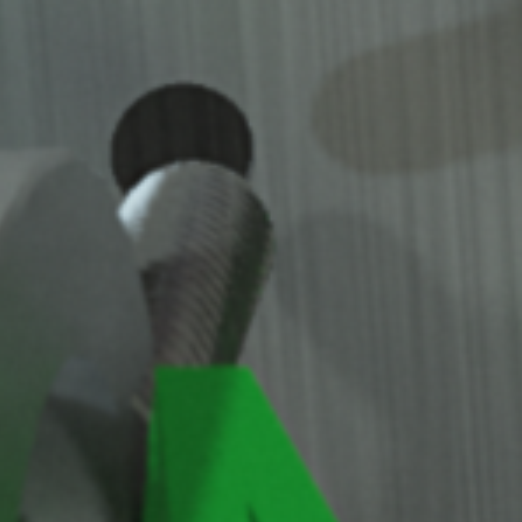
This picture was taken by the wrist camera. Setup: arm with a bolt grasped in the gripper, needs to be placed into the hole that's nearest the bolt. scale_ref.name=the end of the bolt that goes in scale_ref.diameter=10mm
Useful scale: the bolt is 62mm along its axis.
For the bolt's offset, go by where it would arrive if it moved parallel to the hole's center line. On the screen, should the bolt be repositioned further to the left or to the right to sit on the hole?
It should be repositioned further to the right.
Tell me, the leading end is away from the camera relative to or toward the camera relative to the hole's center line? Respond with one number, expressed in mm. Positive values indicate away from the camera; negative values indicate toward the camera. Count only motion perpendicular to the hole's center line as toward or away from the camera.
-1.2
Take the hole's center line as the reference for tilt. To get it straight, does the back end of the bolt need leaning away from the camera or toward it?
Away from the camera
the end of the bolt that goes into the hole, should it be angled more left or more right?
left
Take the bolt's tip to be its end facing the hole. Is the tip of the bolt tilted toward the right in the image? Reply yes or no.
yes
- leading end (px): (199, 235)
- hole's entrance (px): (182, 154)
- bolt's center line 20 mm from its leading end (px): (136, 356)
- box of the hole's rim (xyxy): [109, 82, 256, 224]
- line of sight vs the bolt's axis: 20°
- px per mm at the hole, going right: 13.4
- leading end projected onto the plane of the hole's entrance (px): (169, 142)
